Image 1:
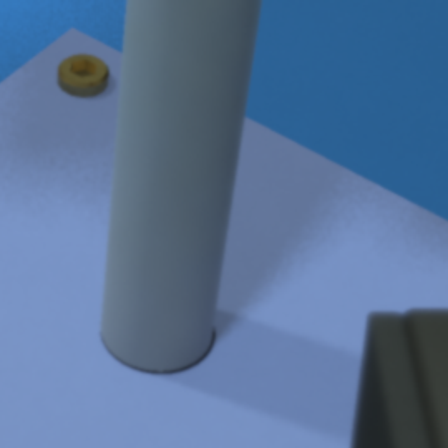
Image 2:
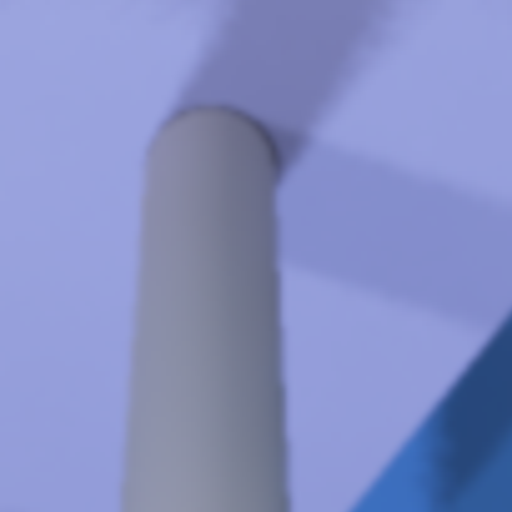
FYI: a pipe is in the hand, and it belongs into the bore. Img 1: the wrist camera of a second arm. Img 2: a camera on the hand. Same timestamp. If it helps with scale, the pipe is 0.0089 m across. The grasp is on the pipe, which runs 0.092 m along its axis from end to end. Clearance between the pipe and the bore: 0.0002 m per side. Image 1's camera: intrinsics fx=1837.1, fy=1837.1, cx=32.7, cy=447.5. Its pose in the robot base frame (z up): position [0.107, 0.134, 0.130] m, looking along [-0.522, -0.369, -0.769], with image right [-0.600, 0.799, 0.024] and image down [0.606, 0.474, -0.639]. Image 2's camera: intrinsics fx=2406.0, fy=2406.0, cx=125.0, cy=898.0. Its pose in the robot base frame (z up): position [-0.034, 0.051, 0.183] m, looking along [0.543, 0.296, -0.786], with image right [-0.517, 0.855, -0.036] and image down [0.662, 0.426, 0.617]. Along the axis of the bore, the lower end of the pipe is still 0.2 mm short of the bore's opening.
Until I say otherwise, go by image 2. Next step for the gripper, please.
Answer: It's lined up and straight, so push it straight in.
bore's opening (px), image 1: x=157, y=331
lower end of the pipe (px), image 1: x=156, y=330
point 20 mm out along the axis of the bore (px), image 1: x=179, y=139
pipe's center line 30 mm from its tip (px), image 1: x=191, y=21
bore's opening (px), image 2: x=211, y=172
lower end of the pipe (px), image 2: x=209, y=173
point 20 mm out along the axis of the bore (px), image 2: x=208, y=295
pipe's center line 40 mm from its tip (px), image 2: x=205, y=446
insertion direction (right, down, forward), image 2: [0.04, -0.62, 0.79]
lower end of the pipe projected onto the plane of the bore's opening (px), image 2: x=209, y=172
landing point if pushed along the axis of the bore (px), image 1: x=156, y=331
